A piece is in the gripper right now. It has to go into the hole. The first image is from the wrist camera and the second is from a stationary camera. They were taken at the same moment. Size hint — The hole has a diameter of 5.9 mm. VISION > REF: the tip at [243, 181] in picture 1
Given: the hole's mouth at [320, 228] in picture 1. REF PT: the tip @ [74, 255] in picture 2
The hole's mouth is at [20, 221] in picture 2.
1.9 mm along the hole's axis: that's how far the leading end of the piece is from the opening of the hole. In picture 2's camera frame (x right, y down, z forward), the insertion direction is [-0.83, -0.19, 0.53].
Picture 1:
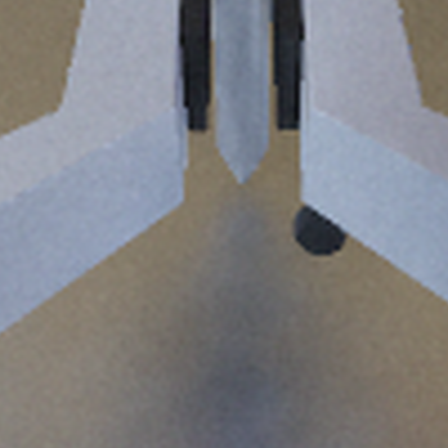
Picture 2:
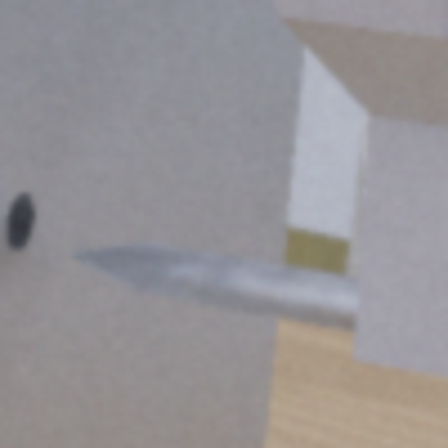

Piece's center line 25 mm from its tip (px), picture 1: [241, 43]
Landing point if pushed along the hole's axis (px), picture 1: [243, 189]
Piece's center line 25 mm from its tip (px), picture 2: [305, 296]
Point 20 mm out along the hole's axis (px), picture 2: [206, 251]
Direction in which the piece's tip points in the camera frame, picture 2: [-0.83, -0.20, 0.52]
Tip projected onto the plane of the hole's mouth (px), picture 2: [57, 252]

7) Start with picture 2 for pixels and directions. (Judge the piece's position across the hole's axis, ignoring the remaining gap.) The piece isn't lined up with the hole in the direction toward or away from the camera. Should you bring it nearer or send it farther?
Nearer

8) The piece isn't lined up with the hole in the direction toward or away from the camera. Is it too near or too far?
Too far
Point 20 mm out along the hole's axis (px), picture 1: [329, 129]
